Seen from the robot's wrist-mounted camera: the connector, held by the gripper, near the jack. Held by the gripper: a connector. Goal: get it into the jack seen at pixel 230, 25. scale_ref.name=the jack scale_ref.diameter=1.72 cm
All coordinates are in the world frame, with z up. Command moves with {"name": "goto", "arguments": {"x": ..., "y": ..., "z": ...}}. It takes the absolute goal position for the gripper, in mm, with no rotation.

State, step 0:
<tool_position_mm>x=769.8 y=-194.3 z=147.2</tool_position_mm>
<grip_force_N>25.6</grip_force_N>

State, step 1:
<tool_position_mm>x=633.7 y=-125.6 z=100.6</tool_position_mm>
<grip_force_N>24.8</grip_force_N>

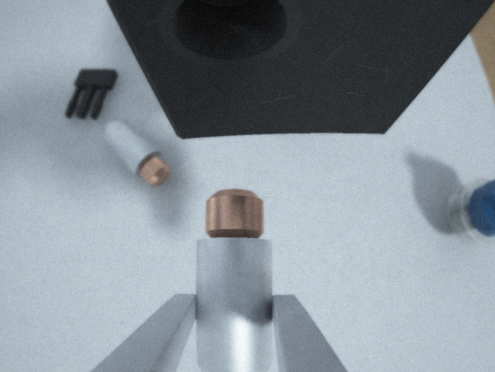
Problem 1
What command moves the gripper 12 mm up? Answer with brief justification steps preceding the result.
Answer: Now at x=633.7 y=-125.6 z=100.6
Move by x=0.0 y=0.0 z=12.0
x: 633.7 + 0.0 = 633.7
y: -125.6 + 0.0 = -125.6
z: 100.6 + 12.0 = 112.6
So: {"name": "goto", "arguments": {"x": 633.7, "y": -125.6, "z": 112.6}}
